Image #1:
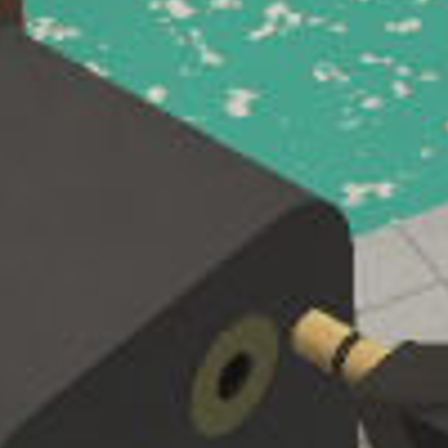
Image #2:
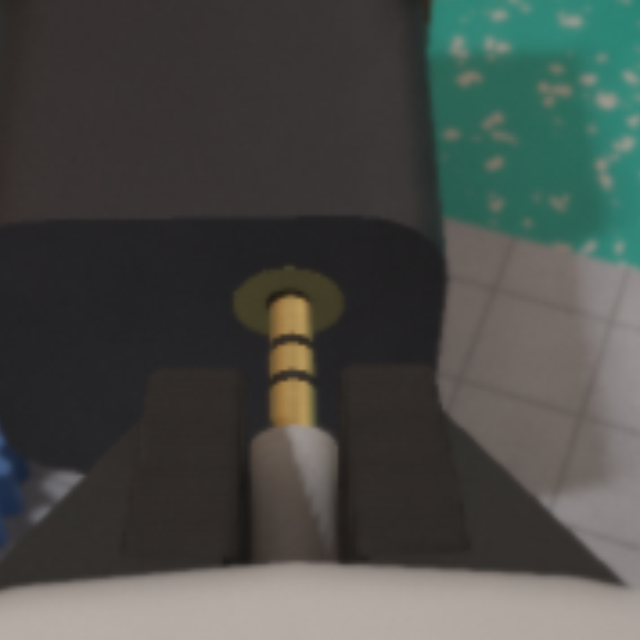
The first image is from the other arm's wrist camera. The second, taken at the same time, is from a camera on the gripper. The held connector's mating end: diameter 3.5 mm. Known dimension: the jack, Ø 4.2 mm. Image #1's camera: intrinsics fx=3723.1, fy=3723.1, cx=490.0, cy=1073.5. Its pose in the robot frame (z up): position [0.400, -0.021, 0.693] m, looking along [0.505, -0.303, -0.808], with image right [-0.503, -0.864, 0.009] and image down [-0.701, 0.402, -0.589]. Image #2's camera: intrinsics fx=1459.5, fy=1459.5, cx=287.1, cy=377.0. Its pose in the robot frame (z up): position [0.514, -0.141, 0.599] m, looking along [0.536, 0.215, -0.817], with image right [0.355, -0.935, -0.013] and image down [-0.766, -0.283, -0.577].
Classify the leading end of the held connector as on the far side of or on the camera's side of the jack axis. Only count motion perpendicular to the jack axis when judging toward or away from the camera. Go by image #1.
camera's side
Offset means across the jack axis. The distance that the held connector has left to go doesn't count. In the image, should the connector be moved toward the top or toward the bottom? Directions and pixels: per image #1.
Bottom
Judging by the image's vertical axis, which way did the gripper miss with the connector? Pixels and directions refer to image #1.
Up
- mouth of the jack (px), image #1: [234, 375]
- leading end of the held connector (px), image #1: [302, 328]
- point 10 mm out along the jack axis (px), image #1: [335, 434]
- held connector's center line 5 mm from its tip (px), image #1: [355, 358]
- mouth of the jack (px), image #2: [288, 303]
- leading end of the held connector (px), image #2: [290, 305]
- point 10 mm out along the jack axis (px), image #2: [289, 395]
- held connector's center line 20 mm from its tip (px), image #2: [294, 517]
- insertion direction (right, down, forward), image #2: [-0.01, -0.82, 0.58]
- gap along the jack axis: 7.0 mm
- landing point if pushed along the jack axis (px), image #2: [290, 241]
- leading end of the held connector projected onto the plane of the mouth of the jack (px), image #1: [231, 287]
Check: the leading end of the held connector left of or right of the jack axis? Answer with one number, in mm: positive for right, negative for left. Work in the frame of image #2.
0.2
